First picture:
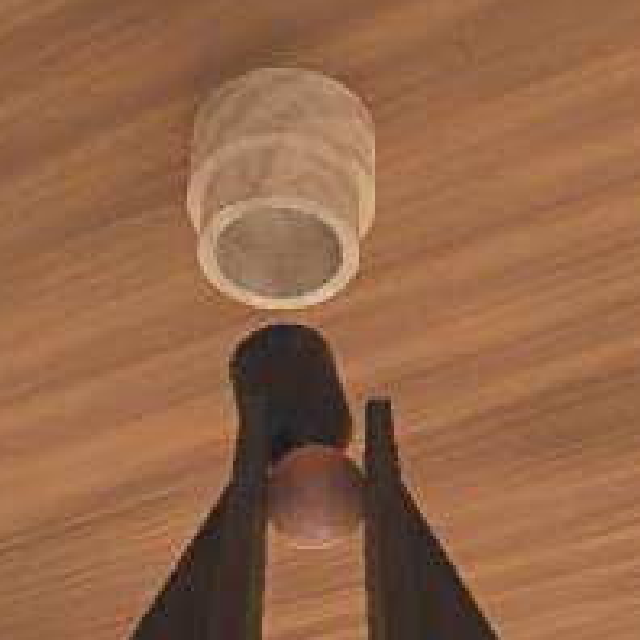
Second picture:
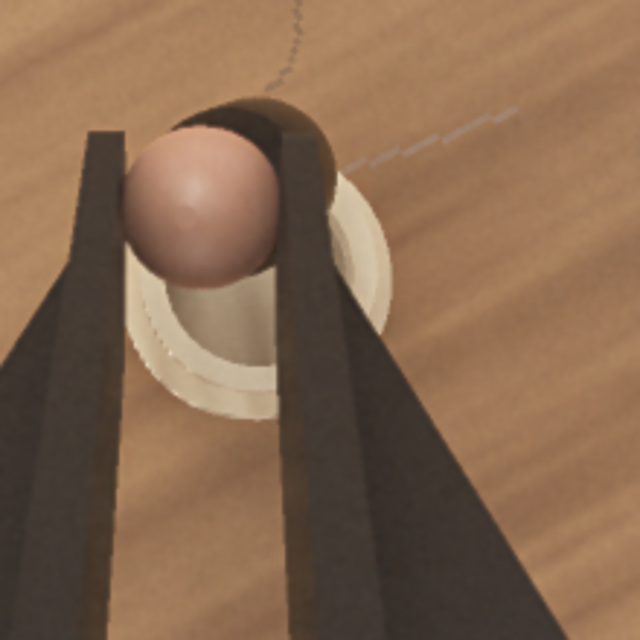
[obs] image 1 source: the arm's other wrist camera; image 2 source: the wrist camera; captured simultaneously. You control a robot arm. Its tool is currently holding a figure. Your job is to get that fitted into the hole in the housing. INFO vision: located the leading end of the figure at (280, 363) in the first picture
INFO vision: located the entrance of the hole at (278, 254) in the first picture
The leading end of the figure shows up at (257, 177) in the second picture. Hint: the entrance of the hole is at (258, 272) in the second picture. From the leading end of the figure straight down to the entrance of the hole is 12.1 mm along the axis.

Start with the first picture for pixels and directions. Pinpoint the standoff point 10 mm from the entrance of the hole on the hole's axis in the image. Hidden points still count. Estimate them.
(276, 313)

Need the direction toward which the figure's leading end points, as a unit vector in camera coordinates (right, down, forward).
[-0.18, -0.65, 0.74]

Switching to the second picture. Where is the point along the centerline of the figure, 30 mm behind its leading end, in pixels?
(187, 216)

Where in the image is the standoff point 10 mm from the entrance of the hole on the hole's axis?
(262, 262)

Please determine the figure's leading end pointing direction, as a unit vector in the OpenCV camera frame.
[0.18, -0.12, 0.98]

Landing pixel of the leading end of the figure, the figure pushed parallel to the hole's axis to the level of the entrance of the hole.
(253, 193)

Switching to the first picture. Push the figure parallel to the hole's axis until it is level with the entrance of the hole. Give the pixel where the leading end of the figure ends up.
(283, 291)

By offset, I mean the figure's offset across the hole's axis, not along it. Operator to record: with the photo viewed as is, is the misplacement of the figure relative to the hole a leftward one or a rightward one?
Rightward

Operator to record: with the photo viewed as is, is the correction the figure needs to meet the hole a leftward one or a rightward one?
Leftward

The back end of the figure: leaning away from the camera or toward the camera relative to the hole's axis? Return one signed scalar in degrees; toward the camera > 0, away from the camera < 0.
12

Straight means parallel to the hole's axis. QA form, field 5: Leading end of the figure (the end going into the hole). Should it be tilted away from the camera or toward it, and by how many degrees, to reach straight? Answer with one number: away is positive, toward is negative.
-12°

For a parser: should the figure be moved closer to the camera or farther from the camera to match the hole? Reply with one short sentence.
It should be moved closer to the camera.

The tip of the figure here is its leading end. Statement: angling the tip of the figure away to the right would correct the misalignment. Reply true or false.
true

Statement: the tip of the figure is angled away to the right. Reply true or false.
false
